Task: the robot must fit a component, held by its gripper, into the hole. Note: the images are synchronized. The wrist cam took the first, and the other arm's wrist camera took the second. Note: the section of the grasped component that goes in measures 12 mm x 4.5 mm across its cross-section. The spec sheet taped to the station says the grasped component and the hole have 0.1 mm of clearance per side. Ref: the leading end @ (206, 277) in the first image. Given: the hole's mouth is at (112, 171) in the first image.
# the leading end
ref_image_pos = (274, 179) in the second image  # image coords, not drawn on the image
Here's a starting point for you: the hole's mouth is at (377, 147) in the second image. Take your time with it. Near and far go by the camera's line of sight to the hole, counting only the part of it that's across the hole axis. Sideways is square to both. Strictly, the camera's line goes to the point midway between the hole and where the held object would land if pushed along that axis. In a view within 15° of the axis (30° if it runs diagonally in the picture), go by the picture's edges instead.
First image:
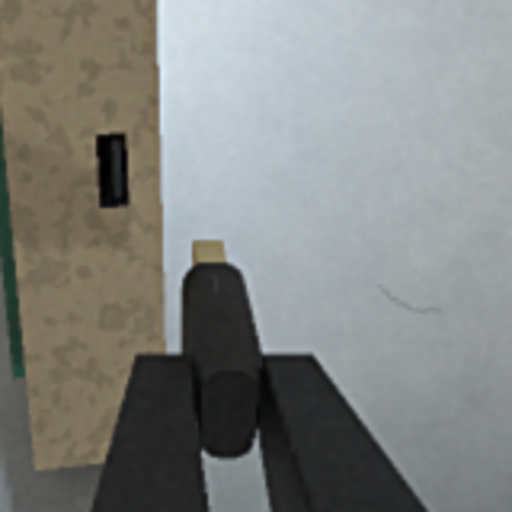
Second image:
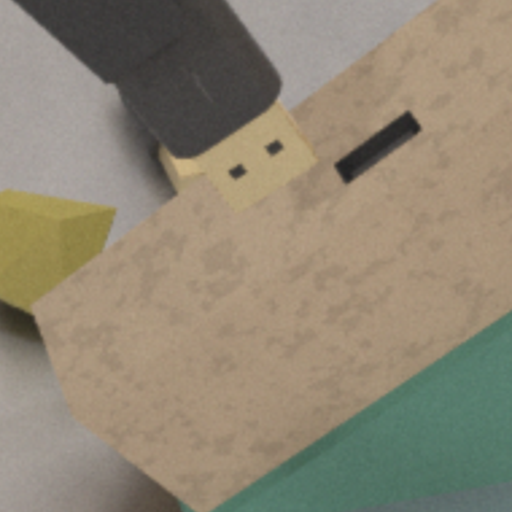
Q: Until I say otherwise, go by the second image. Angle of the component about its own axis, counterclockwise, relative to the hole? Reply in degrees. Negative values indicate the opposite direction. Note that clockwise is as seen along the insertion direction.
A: -2
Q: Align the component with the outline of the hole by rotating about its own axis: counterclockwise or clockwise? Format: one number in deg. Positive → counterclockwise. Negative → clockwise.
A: 2
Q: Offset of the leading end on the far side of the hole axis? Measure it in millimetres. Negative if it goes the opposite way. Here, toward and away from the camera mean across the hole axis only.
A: -10
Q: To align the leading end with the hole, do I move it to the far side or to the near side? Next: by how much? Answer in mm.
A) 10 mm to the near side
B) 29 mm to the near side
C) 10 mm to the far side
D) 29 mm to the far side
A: C
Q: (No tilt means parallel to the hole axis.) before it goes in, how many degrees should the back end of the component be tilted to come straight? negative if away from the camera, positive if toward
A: +7°
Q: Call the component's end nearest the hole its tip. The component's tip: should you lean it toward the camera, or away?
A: away
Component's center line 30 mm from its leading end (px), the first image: (222, 378)
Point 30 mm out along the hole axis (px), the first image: (140, 253)
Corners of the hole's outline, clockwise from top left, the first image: (95, 134), (126, 132), (129, 206), (99, 208)
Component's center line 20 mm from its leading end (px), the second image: (191, 71)
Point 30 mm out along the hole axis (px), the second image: (266, 14)
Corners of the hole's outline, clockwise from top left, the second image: (332, 164), (409, 108), (423, 130), (345, 186)
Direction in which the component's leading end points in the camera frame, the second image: [0.59, 0.54, 0.59]
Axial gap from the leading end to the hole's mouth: 17 mm
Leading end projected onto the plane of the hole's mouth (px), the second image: (339, 249)
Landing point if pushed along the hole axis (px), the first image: (184, 229)
